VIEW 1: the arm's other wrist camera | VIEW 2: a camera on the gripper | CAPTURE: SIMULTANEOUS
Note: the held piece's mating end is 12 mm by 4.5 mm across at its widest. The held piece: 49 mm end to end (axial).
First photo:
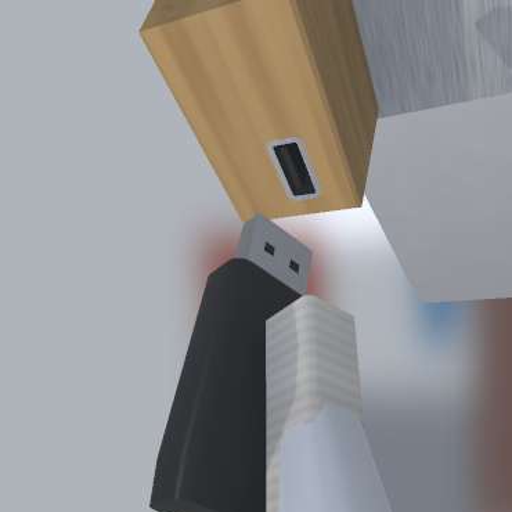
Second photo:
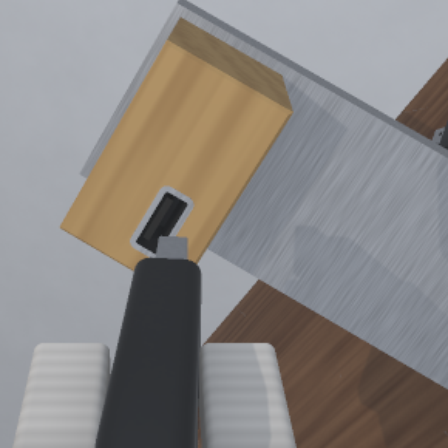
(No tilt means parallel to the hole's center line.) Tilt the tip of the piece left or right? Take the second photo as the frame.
Right

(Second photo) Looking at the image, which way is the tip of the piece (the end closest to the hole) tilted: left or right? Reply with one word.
left

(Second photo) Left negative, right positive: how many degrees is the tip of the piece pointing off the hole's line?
-2°

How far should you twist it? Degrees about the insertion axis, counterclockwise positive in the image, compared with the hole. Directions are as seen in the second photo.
-29

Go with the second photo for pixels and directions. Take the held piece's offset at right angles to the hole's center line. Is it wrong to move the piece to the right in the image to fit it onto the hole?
Yes

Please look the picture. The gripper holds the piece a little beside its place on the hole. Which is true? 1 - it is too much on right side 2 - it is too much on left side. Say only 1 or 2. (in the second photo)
1

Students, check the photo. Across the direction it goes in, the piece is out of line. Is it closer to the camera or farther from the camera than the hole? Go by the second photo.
Closer

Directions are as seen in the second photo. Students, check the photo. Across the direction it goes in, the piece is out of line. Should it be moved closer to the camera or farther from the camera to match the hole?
Farther
